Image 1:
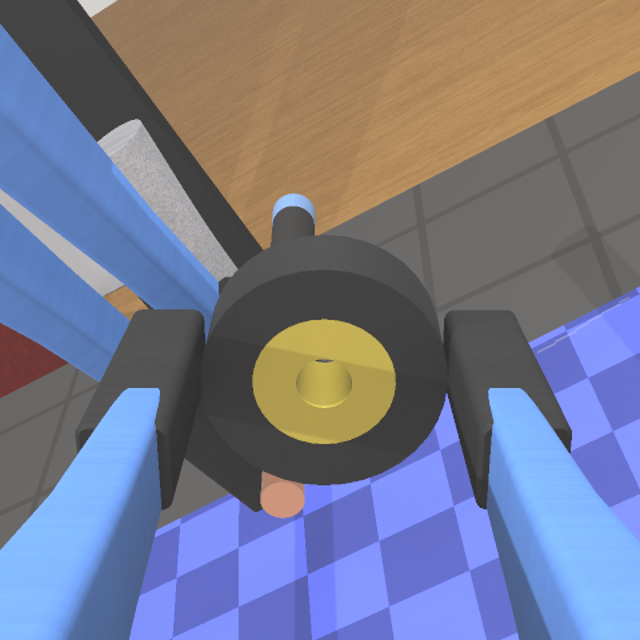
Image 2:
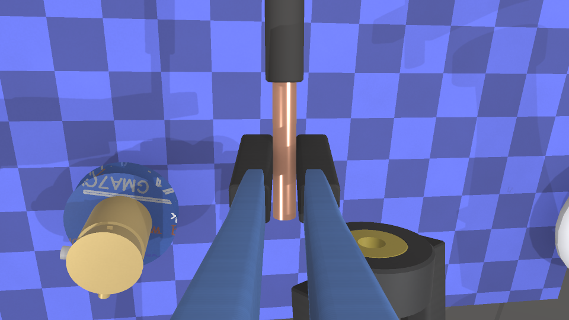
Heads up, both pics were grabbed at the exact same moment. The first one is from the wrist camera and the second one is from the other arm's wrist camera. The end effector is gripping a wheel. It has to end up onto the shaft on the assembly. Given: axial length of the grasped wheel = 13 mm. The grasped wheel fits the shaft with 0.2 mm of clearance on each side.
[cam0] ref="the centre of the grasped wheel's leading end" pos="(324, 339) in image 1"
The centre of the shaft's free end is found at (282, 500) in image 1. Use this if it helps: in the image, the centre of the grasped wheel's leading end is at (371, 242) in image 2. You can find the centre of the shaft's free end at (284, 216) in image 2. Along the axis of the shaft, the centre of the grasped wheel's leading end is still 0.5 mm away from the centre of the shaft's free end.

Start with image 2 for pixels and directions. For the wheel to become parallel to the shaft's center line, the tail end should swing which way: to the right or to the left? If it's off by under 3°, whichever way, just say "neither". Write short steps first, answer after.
Leading end at (371, 242)
10 mm back along its center line: (369, 275)
If it were straight, that would be at (369, 275)
The difference has a component of 0.2 px to the left
At about 3.63 px/mm, that's 0.2 / 3.63 = 0.1 mm
Its tail end leans asin(0.1 / 10) = 1° that way, so its leading end points to the right
=> neither

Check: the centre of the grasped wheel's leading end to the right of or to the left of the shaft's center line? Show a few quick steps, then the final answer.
Leading end at (371, 242), shaft at (284, 216)
Gap along the axis ≈ 0.5 mm
Pushed straight on, it lands at (371, 240)
Its miss has a component of 87.5 px to the right
Scale that way ≈ 3.42 px/mm
Offset = 87.5 / 3.42 = 25.6 mm
=> right

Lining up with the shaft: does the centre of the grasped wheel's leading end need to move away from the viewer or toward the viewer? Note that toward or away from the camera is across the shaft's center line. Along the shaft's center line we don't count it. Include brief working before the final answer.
Image 2: leading end at (371, 242), shaft at (284, 216)
Image 1: leading end at (324, 339), shaft at (282, 500)
Let g be the gap along the axis, d the offset away from image 2's camera, and s the offset to the right in image 2
s ≈ 25.6 mm
In image 2 it looks 7.2 mm out along the axis: 0.93 g - 0.36 d + 0.04 s = 7.2
In image 1 it looks -23.4 mm out along the axis: 0.6 g + 0.53 d - 0.59 s = -23.4
Solving: g = 0.4 mm, d = -16.1 mm
=> away

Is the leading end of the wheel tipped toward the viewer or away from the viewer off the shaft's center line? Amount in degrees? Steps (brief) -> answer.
Leading end at (371, 242)
10 mm back along its center line: (369, 275)
If it were straight, that would be at (369, 275)
The difference has a component of 0.4 px toward the viewer
At about 1.79 px/mm, that's 0.4 / 1.79 = 0.2 mm
Its tail end leans asin(0.2 / 10) = 1° that way, so its leading end points away from the viewer
=> away, 1°

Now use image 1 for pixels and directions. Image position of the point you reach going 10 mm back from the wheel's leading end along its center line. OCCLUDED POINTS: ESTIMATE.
(324, 373)

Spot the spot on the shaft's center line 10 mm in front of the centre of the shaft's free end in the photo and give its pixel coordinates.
(281, 540)

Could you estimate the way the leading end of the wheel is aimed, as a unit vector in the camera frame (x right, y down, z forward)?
[0.00, -0.48, 0.88]

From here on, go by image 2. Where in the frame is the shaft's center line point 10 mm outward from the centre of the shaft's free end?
(284, 245)

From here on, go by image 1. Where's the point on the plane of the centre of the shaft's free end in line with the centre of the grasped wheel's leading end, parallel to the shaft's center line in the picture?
(324, 338)

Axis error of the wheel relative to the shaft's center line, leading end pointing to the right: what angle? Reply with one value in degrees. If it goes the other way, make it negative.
1

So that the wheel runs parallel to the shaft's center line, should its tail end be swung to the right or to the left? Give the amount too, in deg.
right, 1°
